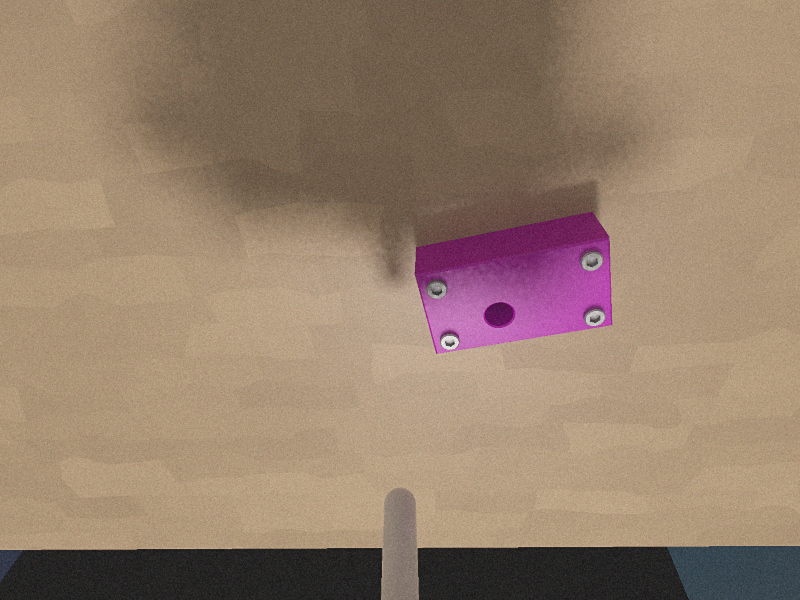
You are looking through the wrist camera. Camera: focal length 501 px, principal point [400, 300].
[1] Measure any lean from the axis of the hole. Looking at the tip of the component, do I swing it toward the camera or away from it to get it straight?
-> Away
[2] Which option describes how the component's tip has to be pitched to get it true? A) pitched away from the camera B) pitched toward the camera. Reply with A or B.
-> A
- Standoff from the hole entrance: 42.2 mm
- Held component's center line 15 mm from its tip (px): [399, 545]
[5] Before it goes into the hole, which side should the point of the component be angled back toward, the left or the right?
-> It should be angled back toward the right.
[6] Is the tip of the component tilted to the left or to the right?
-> The tip is tilted to the left.
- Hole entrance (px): [499, 315]
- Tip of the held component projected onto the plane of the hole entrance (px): [406, 382]
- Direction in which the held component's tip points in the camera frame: [0.00, -0.59, 0.81]
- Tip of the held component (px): [399, 490]
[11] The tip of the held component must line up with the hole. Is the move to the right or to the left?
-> Right
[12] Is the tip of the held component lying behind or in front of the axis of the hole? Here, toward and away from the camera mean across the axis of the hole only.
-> Behind
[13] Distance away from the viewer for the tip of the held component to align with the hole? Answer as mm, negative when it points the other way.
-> -25.7
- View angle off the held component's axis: 56.8°
